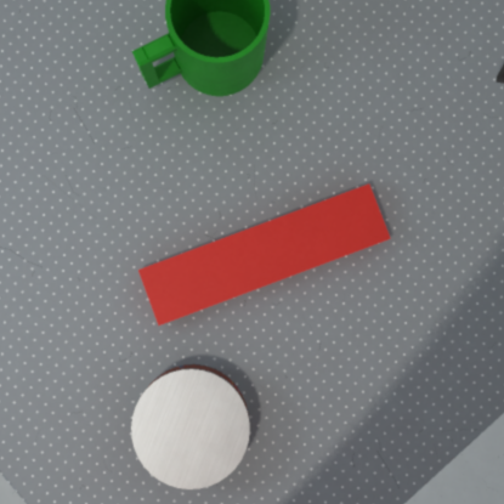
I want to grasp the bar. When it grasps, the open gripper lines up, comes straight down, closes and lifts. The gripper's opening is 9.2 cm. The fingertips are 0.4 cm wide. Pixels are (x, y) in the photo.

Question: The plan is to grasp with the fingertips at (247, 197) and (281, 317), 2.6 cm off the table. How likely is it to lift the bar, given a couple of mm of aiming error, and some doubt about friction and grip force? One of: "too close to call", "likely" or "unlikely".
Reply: unlikely
